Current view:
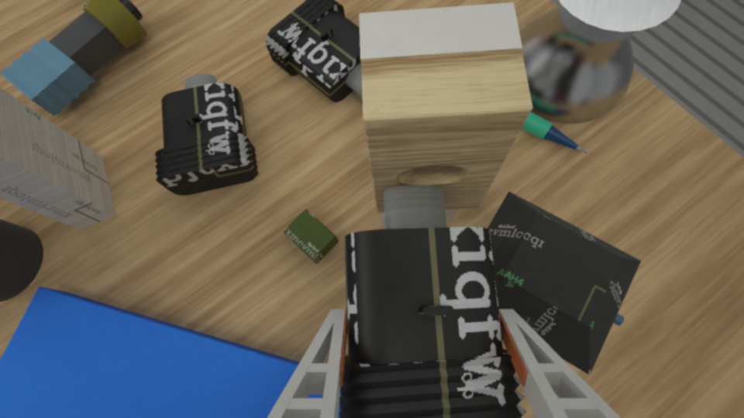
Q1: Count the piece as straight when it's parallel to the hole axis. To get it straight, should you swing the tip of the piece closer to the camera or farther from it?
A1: farther
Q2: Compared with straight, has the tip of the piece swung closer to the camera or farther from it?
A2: closer
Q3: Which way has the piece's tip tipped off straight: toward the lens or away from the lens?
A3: Toward the lens, by 7°.
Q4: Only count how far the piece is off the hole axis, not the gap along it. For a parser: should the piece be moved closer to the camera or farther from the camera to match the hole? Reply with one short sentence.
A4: It should be moved closer to the camera.
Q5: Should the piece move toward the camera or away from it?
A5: toward
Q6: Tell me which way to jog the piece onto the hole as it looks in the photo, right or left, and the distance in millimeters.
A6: Right, 6.3 millimeters
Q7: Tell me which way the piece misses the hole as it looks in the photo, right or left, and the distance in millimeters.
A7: Left, 6.3 millimeters
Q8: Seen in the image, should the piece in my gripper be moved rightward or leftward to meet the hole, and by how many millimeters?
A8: Rightward, 6.3 mm
